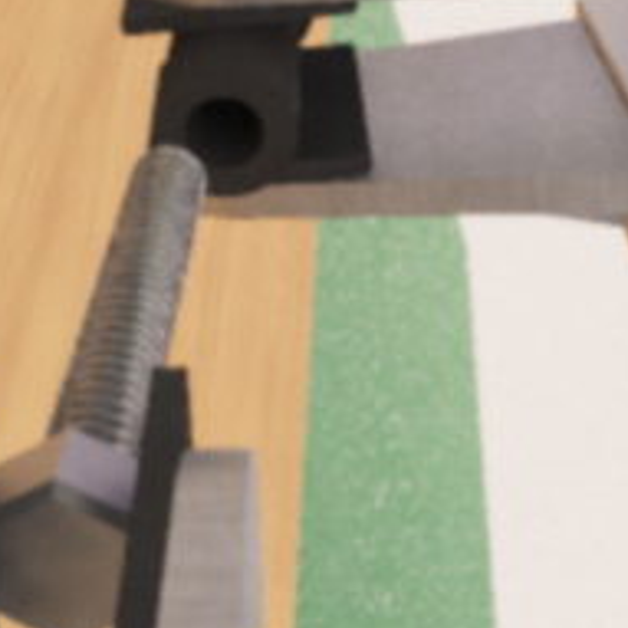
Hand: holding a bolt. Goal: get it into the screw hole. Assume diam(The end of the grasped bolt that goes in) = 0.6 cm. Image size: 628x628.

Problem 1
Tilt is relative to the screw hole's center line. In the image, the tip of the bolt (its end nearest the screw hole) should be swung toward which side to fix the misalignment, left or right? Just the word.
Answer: left
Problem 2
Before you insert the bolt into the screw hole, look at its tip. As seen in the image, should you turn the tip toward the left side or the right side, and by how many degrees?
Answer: The left side, 3 degrees
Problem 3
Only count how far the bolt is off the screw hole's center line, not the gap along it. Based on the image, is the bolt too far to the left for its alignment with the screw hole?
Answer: Yes
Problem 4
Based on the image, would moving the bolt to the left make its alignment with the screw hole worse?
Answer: Yes
